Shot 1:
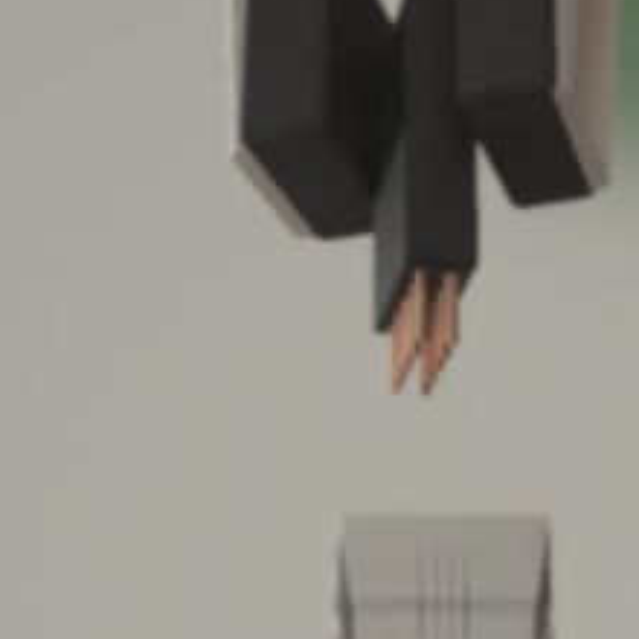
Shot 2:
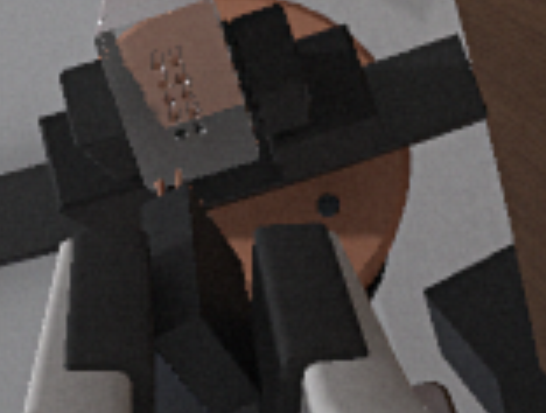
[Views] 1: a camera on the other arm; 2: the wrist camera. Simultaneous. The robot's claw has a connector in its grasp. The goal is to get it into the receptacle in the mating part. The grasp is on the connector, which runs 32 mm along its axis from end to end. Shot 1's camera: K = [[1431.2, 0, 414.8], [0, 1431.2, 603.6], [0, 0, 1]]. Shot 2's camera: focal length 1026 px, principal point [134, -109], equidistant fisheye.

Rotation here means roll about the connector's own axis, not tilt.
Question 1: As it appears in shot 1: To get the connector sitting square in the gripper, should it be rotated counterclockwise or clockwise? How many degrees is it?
counterclockwise, 30.6 deg

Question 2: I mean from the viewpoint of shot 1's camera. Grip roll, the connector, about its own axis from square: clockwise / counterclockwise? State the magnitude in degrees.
clockwise, 30.6 deg

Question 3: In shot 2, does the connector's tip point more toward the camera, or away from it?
away

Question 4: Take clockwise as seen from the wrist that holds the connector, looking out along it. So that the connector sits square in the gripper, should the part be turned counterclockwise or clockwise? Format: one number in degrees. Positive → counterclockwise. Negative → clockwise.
-30.6

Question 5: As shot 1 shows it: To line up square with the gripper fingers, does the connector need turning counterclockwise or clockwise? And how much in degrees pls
counterclockwise, 30.6 deg
